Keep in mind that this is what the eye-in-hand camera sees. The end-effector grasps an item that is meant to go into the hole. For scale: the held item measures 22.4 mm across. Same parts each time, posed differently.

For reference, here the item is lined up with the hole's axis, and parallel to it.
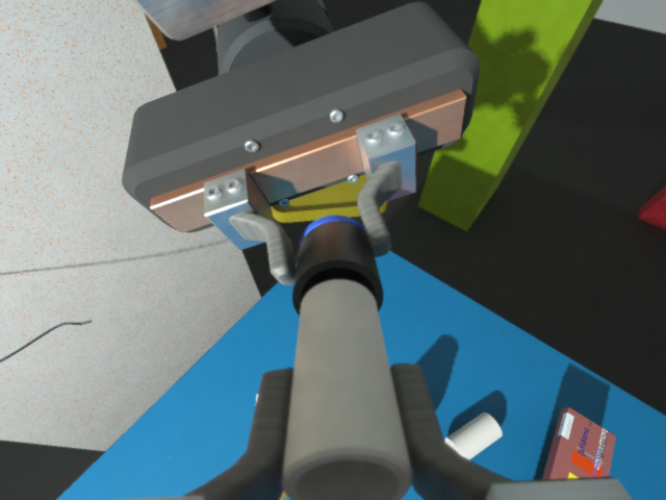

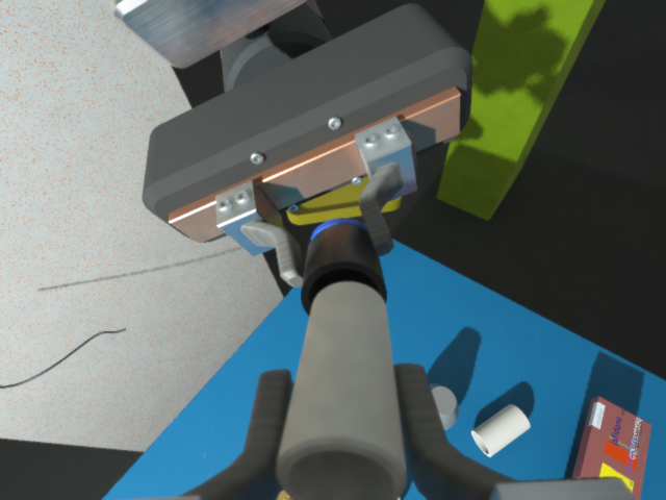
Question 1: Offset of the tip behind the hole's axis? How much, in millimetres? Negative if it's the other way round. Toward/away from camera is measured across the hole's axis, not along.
-2.1
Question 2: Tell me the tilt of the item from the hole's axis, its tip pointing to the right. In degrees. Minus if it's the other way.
4
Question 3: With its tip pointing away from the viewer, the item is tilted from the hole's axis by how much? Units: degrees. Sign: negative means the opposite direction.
4
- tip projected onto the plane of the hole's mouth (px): (347, 292)
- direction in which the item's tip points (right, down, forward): [0.08, -0.44, 0.90]
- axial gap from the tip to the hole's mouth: 9.9 mm

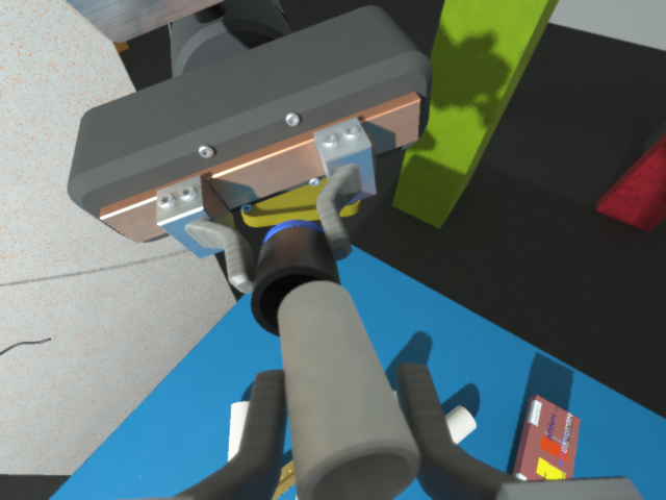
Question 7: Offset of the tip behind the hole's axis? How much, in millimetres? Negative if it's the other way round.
-0.4
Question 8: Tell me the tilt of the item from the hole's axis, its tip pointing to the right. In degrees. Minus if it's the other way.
-7
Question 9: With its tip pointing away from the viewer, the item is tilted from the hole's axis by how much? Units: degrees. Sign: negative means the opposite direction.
0
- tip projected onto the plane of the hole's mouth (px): (315, 303)
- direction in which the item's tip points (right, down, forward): [-0.22, -0.46, 0.86]
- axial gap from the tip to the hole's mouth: 4.4 mm
